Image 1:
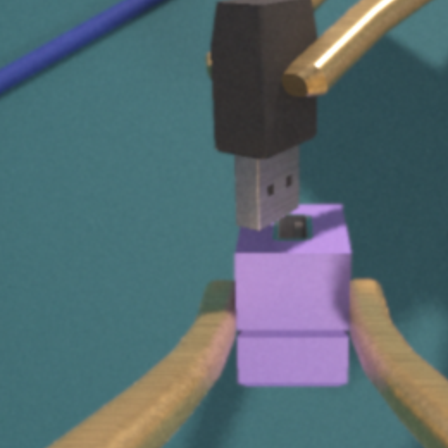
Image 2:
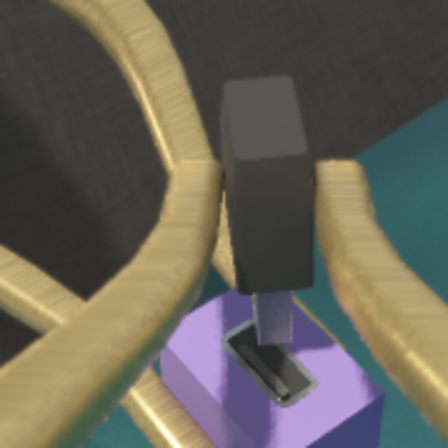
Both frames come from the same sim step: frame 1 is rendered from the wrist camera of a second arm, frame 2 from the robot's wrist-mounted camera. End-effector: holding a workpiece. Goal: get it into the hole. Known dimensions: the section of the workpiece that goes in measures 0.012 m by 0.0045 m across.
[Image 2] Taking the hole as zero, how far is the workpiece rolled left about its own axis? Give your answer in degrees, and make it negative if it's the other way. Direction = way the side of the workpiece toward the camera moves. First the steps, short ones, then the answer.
Across its tip, its midline runs from [253, 311] to [287, 307]
Matched to the hole, that would run from [256, 317] to [283, 301]
So it's rolled about 31° left
Final answer: +31
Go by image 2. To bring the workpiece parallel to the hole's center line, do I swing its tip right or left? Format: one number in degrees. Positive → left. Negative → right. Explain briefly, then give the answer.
Tip at [270, 309]
30 mm back along its center line: [265, 138]
If it were straight, that would be at [271, 144]
The difference has a component of 7.0 px left
At about 8.77 px/mm, that's 7.0 / 8.77 = 0.8 mm
Its tail end leans asin(0.8 / 30) = 2° that way, so its tip points right
Final answer: +2
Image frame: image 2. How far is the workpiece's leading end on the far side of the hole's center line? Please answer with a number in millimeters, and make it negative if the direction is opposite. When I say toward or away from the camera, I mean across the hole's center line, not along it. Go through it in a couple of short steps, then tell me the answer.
Image 2: tip at [270, 309], hole at [268, 361]
Image 1: tip at [268, 217], hole at [292, 227]
Let g be the gap along the axis, d the offset away from image 2's camera, and s the offset to the right in image 2
s ≈ 0.2 mm
In image 2 it looks 6.8 mm out along the axis: 0.58 g + 0.81 d = 6.8
In image 1 it looks 1.6 mm out along the axis: 0.95 g - 0.25 d + 0.2 s = 1.6
Solving: g = 3.2 mm, d = 6.1 mm
Final answer: +6.1
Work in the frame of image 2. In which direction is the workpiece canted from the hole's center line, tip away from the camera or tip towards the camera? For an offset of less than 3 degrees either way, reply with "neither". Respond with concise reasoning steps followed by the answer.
Tip at [270, 309]
30 mm back along its center line: [265, 138]
If it were straight, that would be at [271, 144]
The difference has a component of 6.2 px away from the camera
At about 6.03 px/mm, that's 6.2 / 6.03 = 1.0 mm
Its tail end leans asin(1.0 / 30) = 2° that way, so its tip points towards the camera
Final answer: neither
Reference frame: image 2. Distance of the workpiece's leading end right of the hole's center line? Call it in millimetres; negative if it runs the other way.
+0.2
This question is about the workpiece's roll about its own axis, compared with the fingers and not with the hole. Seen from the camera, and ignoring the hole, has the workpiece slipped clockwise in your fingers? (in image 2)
No
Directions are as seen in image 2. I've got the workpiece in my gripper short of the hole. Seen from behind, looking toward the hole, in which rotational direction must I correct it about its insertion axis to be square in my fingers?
Clockwise
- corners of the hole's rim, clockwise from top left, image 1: [279, 215], [306, 215], [307, 239], [278, 239]
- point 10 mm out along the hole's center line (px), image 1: [292, 168]
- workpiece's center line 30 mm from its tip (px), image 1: [265, 23]
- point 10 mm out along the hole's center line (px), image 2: [268, 314]
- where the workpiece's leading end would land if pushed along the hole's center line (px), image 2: [270, 324]
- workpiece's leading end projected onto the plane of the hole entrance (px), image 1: [268, 236]
